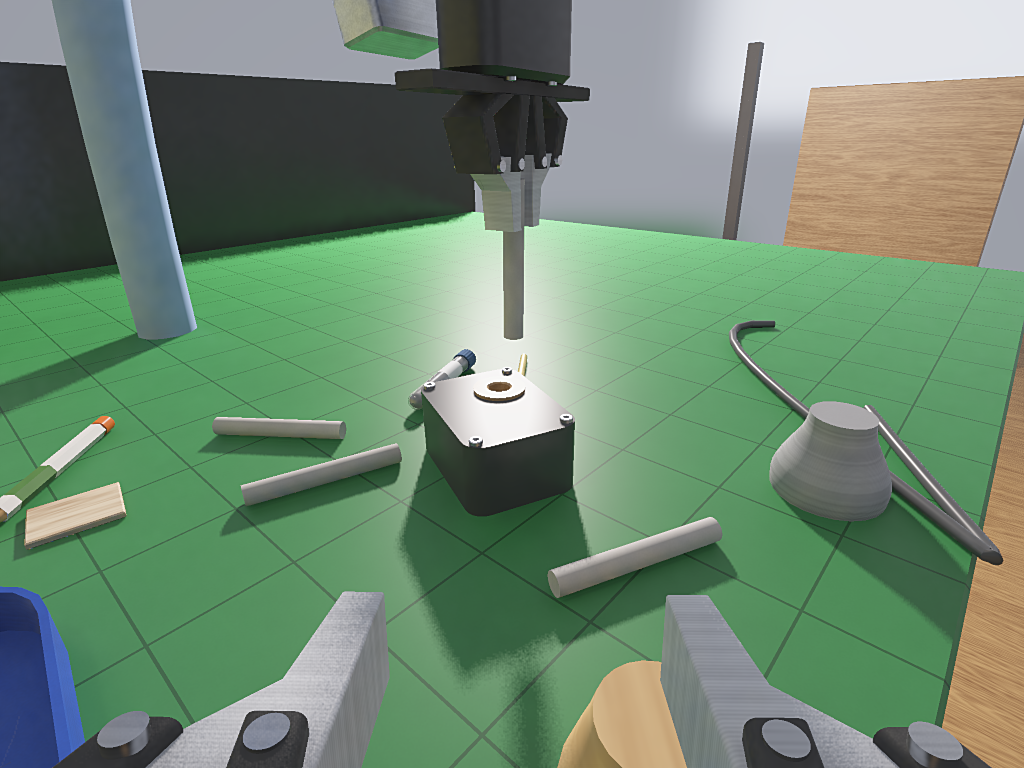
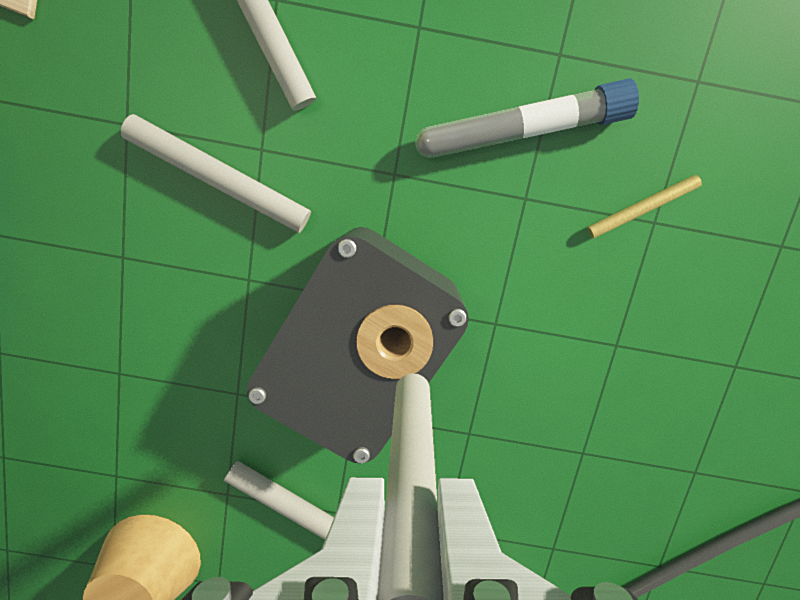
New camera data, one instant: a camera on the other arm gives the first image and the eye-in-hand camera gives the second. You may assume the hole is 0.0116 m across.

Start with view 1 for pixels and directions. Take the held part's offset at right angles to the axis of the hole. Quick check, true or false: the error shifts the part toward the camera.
False

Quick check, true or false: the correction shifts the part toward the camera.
True

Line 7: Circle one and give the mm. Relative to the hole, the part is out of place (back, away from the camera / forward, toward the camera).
Back, away from the camera, 2.4 mm

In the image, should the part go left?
Yes

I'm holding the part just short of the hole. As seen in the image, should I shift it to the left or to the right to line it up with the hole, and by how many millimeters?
To the left, 8.0 mm

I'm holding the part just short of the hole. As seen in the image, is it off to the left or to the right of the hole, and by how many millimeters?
To the right, 8.0 mm
